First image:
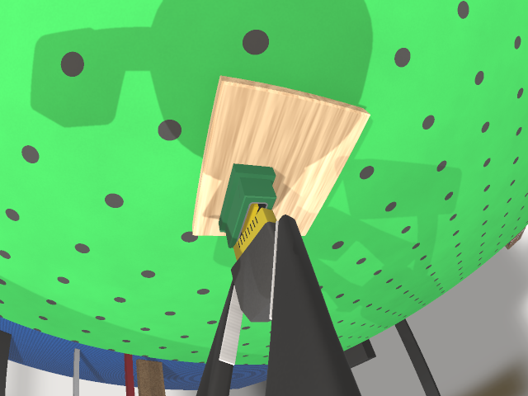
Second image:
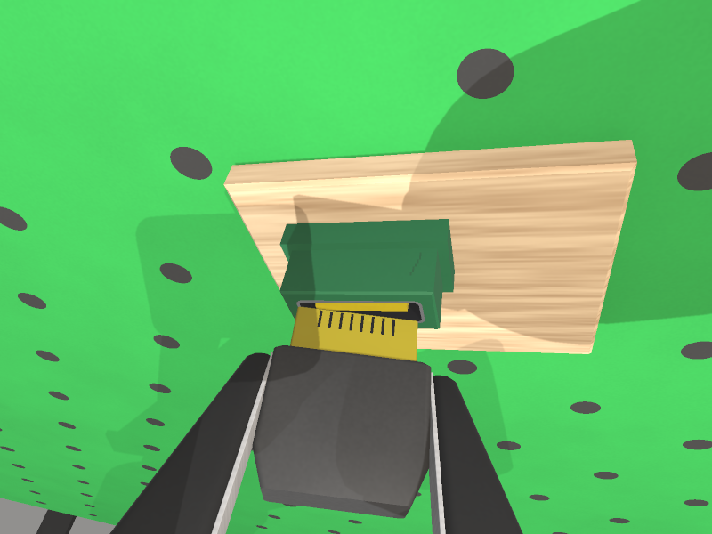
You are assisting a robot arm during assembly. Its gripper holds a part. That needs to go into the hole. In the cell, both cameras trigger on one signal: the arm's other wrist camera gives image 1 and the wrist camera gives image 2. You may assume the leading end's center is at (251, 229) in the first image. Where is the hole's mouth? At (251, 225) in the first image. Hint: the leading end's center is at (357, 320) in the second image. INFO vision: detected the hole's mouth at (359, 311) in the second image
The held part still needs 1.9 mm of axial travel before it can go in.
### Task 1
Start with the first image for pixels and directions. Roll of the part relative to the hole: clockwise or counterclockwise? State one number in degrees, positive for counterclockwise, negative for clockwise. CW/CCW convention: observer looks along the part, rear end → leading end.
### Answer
-16

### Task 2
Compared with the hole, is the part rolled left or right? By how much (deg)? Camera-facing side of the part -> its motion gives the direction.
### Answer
16 degrees right

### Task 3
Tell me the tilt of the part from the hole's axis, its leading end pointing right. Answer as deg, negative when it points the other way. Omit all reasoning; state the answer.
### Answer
-2

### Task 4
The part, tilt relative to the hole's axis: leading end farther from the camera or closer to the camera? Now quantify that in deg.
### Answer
2 degrees farther

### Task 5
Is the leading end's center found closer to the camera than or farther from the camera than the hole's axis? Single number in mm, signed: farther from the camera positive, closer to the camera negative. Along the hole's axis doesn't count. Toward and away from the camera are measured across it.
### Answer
0.2
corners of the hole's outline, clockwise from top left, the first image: (251, 203), (266, 203), (251, 244), (237, 244)
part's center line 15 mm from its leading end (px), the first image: (262, 260)
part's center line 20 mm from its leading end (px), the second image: (344, 421)
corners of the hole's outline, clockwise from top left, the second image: (298, 302), (418, 303), (422, 321), (307, 319)
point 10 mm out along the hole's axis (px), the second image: (351, 357)
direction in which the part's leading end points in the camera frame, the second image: [0.10, -0.79, 0.60]
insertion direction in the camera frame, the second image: [0.16, -0.78, 0.61]
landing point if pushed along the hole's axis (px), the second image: (358, 311)
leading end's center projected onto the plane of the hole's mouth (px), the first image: (250, 225)
